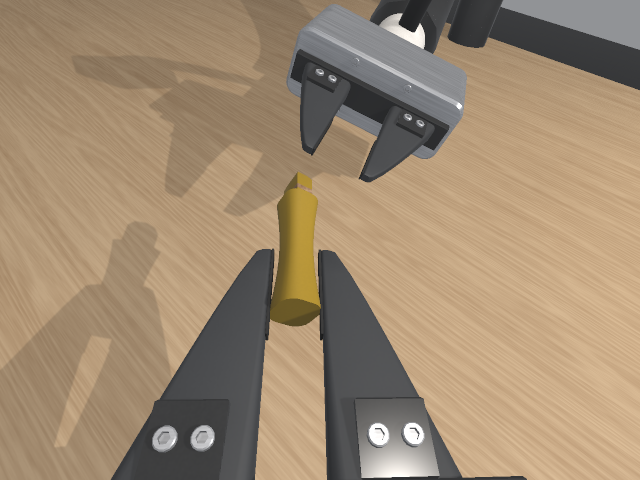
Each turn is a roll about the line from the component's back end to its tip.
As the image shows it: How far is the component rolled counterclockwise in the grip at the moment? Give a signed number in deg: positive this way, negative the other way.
-29.5

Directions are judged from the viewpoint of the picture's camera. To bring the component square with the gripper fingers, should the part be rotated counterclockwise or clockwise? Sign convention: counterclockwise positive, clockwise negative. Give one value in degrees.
29.5

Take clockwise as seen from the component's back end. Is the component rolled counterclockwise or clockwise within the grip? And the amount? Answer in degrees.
29.5° clockwise
